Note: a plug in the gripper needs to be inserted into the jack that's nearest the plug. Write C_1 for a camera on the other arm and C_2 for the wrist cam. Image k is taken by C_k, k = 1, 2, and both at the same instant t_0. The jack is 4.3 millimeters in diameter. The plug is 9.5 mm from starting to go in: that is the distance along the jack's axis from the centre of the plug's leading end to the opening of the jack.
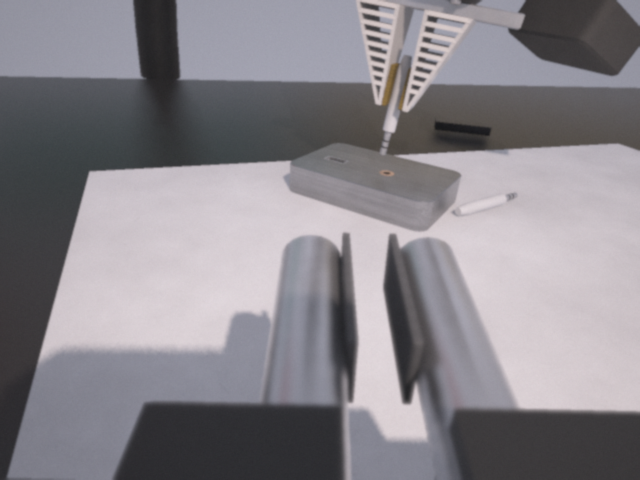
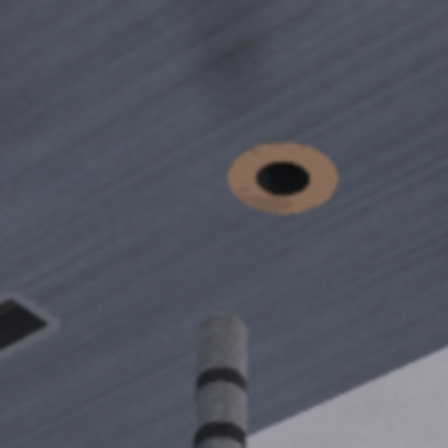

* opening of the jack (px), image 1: (386, 173)
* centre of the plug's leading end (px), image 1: (382, 154)
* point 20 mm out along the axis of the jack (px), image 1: (391, 138)
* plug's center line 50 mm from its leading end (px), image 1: (406, 61)
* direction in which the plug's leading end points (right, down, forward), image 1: [-0.18, 0.87, 0.47]
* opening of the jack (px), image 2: (283, 178)
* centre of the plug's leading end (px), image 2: (222, 324)
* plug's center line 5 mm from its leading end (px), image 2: (221, 396)
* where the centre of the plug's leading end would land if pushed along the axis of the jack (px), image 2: (226, 195)
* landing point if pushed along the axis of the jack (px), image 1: (380, 170)

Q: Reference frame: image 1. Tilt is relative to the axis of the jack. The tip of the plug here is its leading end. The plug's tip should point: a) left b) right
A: b

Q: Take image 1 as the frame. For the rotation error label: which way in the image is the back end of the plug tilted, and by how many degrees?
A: Right, 6°

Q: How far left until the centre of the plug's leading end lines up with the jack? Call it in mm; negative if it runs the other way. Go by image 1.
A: -3.9

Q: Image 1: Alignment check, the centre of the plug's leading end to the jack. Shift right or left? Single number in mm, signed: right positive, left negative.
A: 3.9

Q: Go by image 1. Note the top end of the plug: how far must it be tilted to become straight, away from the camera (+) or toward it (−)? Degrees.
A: -2°

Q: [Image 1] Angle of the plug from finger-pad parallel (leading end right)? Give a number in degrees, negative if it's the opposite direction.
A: 0

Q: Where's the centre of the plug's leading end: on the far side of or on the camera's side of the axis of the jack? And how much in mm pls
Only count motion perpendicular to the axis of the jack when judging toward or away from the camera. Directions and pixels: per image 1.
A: far side, 2.9 mm

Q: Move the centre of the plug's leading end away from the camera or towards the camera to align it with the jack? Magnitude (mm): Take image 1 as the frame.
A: towards, 2.9 mm

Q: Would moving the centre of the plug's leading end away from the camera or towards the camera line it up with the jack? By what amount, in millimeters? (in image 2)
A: towards, 2.2 mm

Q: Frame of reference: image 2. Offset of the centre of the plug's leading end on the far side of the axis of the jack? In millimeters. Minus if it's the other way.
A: 2.2
